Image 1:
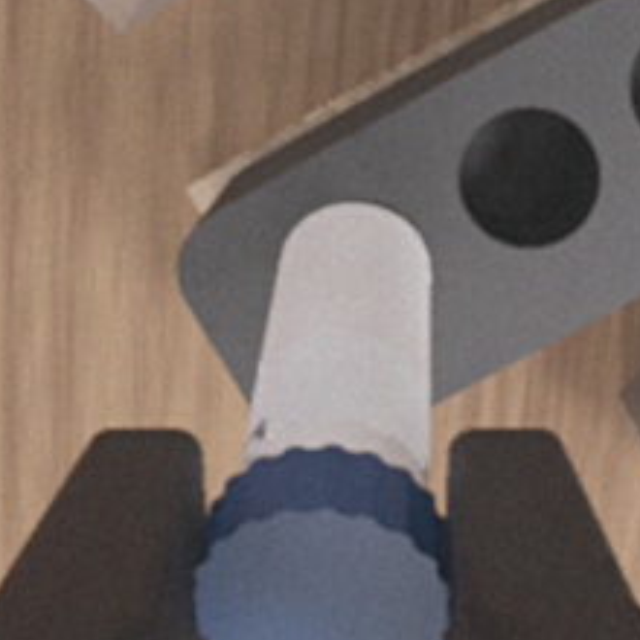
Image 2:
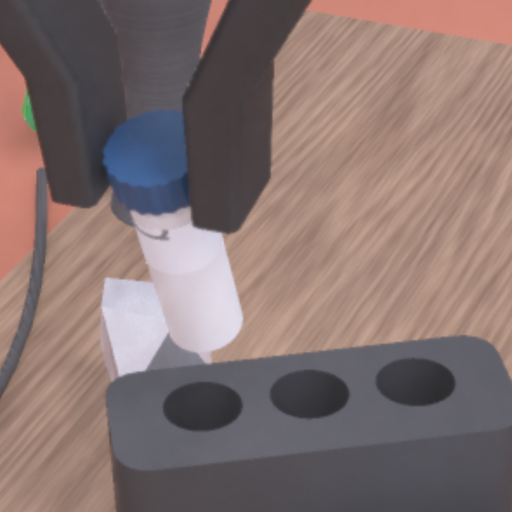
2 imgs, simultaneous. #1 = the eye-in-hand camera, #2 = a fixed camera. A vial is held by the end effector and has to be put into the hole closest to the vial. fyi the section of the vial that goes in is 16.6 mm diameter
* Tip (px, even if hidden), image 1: (355, 266)
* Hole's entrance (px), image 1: (359, 271)
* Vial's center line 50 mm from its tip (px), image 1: (325, 562)
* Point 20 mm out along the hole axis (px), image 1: (357, 308)
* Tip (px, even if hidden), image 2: (206, 325)
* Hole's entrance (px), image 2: (202, 406)
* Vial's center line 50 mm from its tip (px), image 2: (160, 168)
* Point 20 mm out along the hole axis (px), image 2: (199, 334)
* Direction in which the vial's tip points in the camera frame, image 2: [0.19, 0.57, 0.80]
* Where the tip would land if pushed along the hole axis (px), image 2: (209, 394)
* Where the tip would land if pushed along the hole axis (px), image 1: (358, 235)
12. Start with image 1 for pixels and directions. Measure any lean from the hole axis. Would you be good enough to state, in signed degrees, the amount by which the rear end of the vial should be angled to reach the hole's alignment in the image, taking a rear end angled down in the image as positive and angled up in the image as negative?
-17°
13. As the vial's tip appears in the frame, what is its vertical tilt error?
Tip tilted up
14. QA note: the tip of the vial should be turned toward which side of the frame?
Left
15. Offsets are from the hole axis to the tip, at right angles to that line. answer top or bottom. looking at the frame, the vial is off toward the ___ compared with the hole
top
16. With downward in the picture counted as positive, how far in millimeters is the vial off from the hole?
-4.7 mm
